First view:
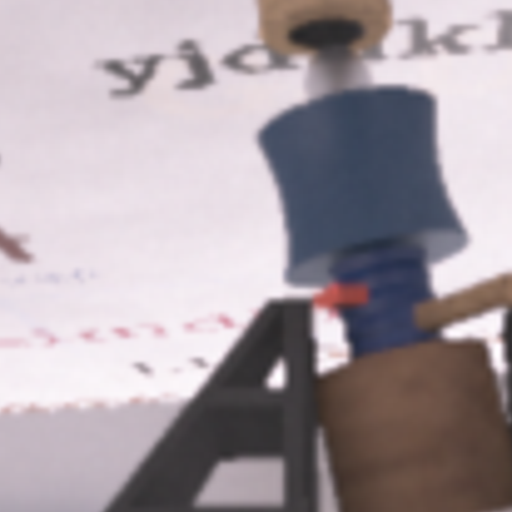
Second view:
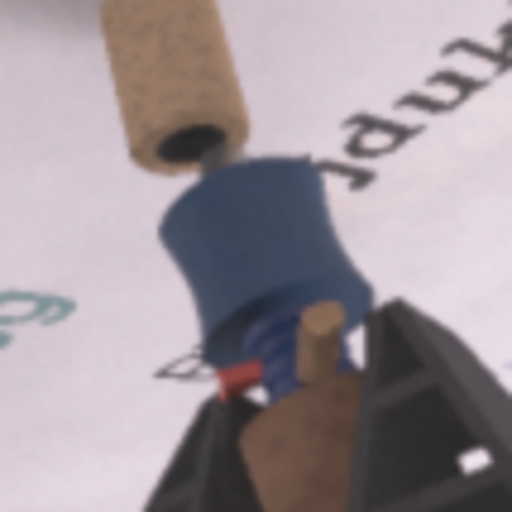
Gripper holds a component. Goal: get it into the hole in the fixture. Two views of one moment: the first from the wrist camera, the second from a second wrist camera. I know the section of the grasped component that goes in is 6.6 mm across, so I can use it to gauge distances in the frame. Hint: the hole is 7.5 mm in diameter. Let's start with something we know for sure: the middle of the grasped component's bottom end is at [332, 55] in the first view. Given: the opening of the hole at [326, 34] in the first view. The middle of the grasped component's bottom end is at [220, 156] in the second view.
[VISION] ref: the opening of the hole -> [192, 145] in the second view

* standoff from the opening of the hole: 0.8 mm
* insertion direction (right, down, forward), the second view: [-0.30, -0.88, 0.37]
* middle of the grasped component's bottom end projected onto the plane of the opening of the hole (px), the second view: [219, 149]
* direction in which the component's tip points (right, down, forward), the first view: [-0.21, -0.95, 0.22]
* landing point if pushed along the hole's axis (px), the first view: [331, 47]
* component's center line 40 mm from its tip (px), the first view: [423, 468]
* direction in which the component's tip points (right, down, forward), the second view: [-0.38, -0.82, 0.43]

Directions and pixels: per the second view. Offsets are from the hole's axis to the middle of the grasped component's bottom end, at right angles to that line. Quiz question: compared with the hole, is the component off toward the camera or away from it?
Away from it

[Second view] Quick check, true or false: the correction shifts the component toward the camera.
True

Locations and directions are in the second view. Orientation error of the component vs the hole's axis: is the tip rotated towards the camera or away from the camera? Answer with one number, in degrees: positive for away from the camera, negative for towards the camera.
4.6
